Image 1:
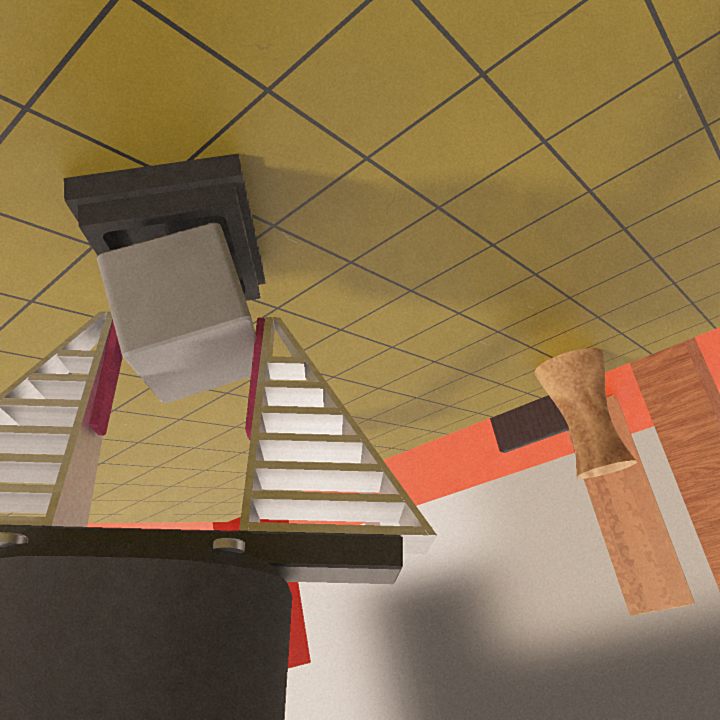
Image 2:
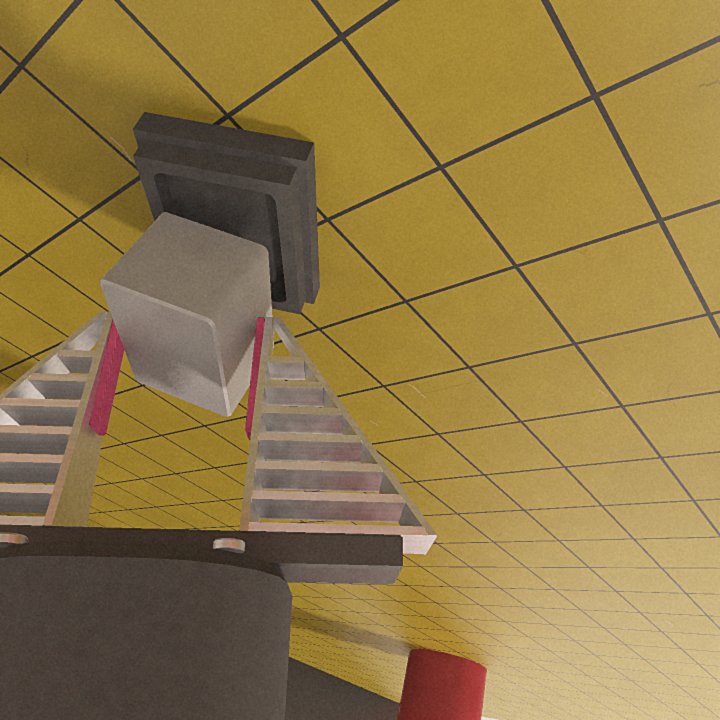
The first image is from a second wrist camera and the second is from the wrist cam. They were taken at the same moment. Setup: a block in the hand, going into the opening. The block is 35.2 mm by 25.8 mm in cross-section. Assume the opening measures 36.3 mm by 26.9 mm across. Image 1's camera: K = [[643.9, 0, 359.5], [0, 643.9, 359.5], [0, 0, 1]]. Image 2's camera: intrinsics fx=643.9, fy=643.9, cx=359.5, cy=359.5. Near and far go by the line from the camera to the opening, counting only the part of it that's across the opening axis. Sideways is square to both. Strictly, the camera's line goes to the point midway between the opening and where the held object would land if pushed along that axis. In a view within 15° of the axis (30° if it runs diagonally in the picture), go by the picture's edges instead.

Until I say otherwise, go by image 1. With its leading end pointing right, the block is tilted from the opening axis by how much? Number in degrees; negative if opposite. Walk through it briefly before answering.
Leading end at (175, 275)
20 mm back along its center line: (198, 352)
If it were straight, that would be at (183, 353)
The difference has a component of 15.3 px right
At about 4.71 px/mm, that's 15.3 / 4.71 = 3.2 mm
Its tail end leans asin(3.2 / 20) = 9° that way, so its leading end points left
Answer: -9
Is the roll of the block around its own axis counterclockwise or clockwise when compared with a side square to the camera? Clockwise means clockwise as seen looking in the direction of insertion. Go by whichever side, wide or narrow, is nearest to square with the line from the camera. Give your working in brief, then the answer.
Across its leading end, its midline runs from (121, 290) to (227, 260)
Square to the camera, that would run from (120, 288) to (227, 262)
So it's rolled about 4° counterclockwise
Answer: counterclockwise
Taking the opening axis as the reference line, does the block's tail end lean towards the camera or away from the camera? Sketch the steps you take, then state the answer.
Leading end at (175, 275)
20 mm back along its center line: (198, 352)
If it were straight, that would be at (183, 353)
The difference has a component of 1.9 px away from the camera
At about 1.95 px/mm, that's 1.9 / 1.95 = 1.0 mm
Its tail end leans asin(1.0 / 20) = 3° that way, so its leading end points towards the camera
Answer: away
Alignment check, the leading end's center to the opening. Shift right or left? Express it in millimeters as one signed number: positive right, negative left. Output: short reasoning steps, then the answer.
Leading end at (175, 275), opening at (181, 267)
Gap along the axis ≈ 6.3 mm
Pushed straight in, it lands at (172, 252)
Its miss has a component of 7.4 px left
Scale that way ≈ 4.35 px/mm
Offset = 7.4 / 4.35 = 1.7 mm
Answer: 1.7
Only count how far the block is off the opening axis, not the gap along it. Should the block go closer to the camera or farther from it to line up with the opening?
Farther
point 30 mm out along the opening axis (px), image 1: (194, 380)
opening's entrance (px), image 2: (225, 243)
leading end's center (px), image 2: (222, 283)
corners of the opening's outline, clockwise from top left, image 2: (151, 171), (275, 194), (287, 304), (186, 283)
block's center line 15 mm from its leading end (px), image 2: (189, 328)
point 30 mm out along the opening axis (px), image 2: (175, 348)
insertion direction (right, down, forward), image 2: [0.23, -0.81, 0.53]
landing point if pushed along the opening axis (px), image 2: (232, 264)
